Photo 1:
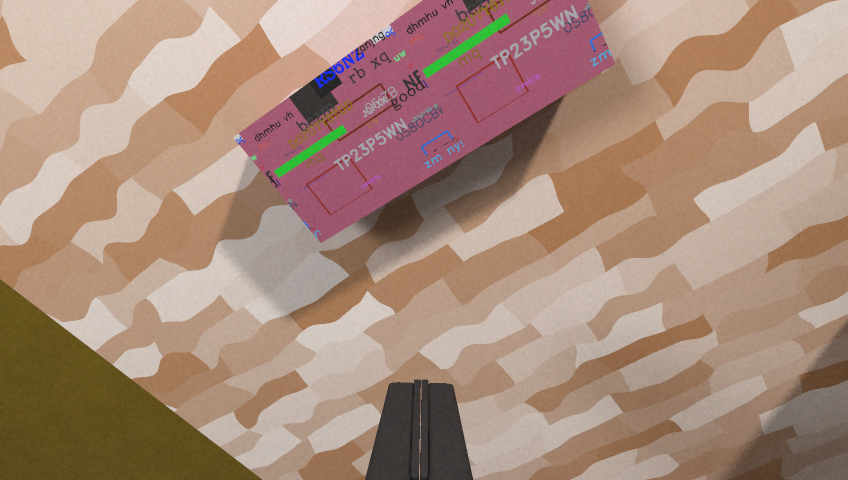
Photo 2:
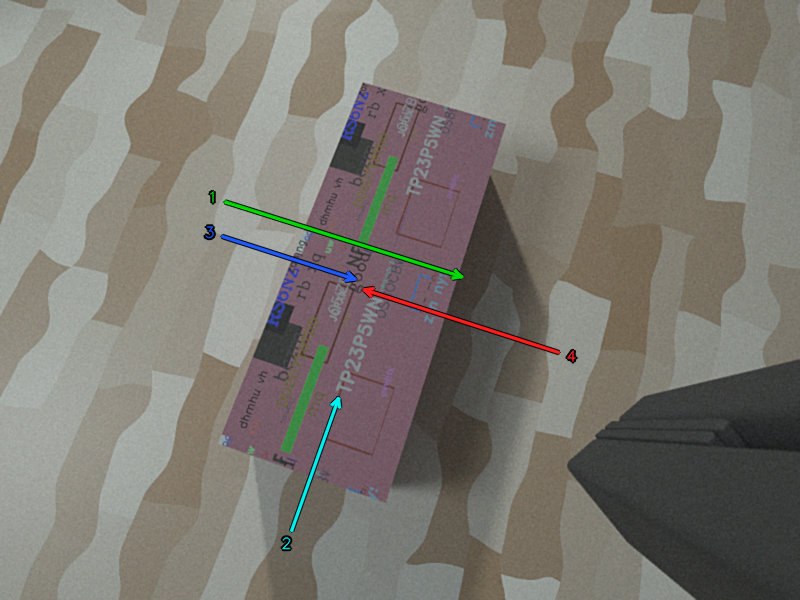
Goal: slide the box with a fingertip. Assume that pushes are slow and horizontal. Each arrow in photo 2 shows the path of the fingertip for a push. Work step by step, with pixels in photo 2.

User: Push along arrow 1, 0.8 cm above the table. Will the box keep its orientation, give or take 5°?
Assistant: Center of mass: (375, 285)
Path: (225, 202) to (461, 276)
Looking along the push, its line passes 1.5 cm left of the center of mass.
Pushing on the left turns it clockwise.
Answer: No.
